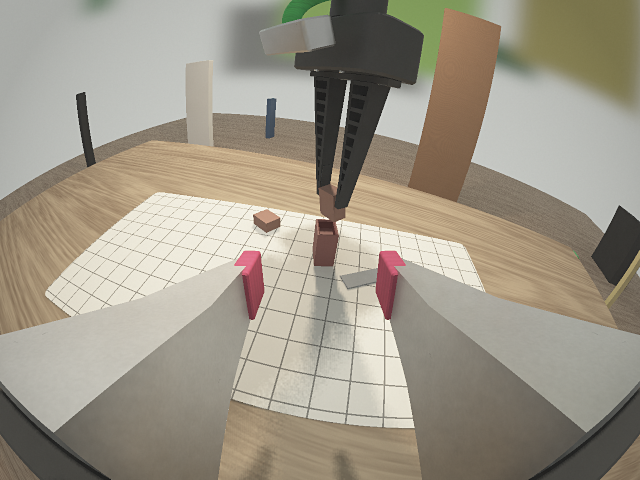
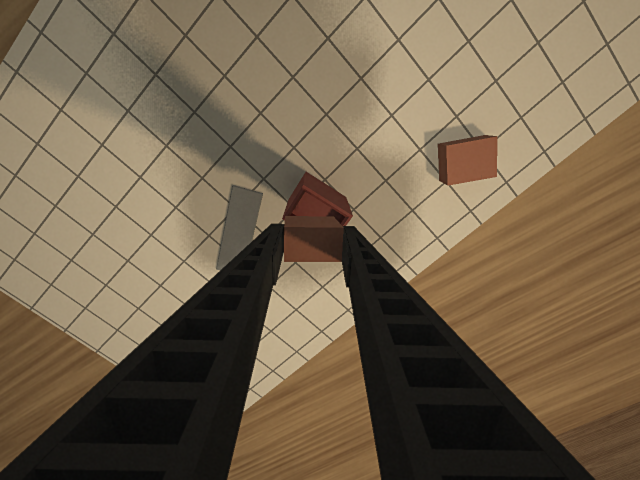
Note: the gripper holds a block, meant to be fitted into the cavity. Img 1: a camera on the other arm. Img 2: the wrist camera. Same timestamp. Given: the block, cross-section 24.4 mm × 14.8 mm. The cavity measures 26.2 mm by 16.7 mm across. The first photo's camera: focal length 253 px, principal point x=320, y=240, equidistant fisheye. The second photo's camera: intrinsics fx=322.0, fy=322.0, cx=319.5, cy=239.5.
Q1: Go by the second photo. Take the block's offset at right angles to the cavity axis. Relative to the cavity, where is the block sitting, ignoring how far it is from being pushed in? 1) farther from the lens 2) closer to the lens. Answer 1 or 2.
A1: 1
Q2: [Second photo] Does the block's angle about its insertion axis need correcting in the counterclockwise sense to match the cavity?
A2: No.
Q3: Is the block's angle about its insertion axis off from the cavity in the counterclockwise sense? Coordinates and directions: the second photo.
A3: Yes.
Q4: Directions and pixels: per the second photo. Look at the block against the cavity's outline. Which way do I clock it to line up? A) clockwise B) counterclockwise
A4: A
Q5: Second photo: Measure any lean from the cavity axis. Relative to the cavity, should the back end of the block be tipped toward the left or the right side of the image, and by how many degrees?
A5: Toward the left side, 4 degrees
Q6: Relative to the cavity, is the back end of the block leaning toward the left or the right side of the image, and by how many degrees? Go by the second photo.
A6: Toward the right side, 4 degrees
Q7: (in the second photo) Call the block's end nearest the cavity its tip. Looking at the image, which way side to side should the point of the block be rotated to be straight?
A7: Right
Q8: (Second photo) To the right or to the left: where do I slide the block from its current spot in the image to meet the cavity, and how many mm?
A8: To the right, 4.1 mm
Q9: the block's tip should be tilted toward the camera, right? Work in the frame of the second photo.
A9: yes
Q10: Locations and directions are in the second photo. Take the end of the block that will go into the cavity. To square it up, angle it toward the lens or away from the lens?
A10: Toward the lens
